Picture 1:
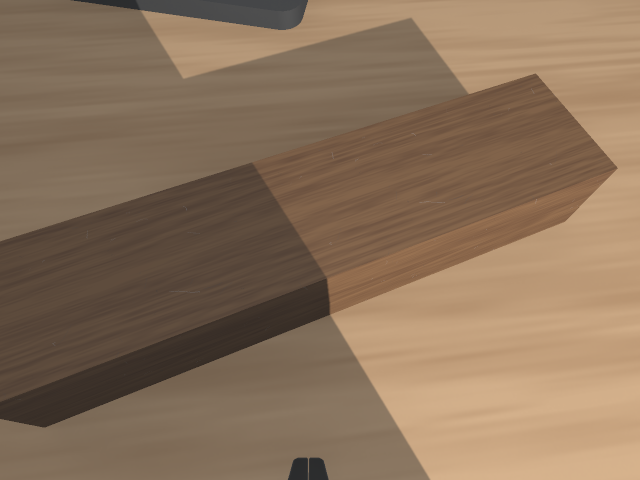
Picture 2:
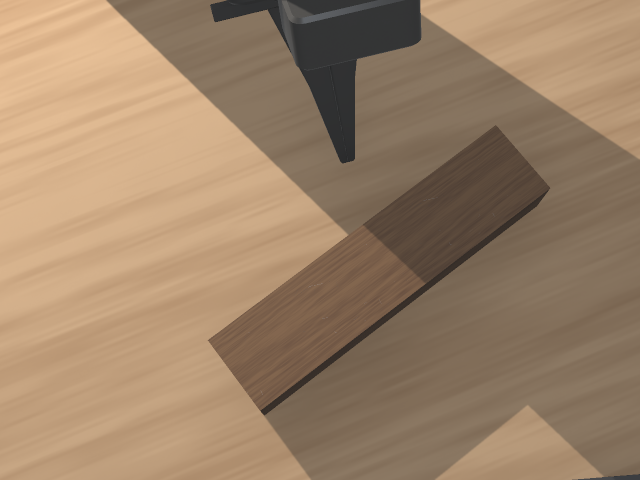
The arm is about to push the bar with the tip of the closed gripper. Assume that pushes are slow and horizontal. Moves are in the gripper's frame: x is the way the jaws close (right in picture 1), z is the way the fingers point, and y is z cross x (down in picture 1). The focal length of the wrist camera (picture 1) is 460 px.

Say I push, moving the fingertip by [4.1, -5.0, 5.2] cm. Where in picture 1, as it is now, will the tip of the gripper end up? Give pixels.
[437, 219]

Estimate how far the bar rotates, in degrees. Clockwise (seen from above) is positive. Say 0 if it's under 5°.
-10

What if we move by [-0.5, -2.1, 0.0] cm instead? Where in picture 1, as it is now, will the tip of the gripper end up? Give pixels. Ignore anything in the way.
[290, 397]
